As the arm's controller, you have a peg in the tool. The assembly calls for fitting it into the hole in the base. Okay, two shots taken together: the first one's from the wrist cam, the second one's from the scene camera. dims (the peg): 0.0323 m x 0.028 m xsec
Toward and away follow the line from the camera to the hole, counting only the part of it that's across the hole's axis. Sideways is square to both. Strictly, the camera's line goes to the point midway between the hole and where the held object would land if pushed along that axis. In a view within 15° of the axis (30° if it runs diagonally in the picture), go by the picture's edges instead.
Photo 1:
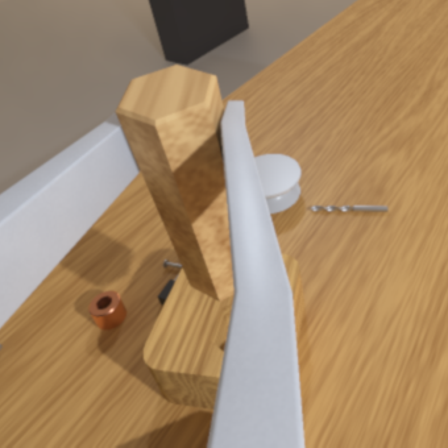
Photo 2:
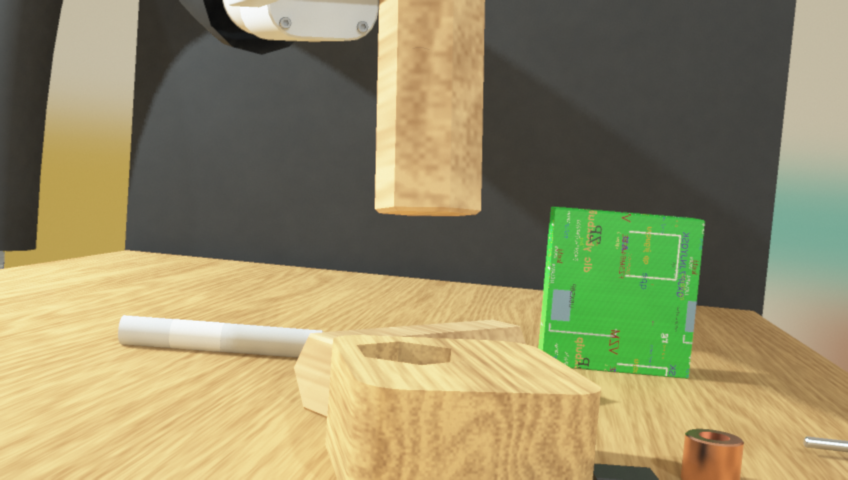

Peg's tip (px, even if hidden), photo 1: (224, 269)
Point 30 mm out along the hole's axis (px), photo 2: (417, 255)

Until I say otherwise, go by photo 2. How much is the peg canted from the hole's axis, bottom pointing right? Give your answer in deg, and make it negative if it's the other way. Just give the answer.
+3

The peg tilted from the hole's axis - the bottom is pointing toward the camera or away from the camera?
Toward

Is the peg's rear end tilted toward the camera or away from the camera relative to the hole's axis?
Away

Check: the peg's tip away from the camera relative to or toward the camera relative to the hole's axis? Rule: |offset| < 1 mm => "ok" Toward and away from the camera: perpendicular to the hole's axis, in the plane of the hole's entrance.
ok
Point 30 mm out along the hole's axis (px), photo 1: (233, 289)
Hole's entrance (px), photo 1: (243, 326)
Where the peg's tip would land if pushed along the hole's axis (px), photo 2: (416, 353)
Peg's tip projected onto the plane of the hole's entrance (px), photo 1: (240, 324)
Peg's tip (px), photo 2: (427, 213)
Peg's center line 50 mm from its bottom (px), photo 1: (201, 196)
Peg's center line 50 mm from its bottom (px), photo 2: (430, 49)
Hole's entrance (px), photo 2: (409, 352)

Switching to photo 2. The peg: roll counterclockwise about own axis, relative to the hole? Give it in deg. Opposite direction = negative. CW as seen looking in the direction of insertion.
+10
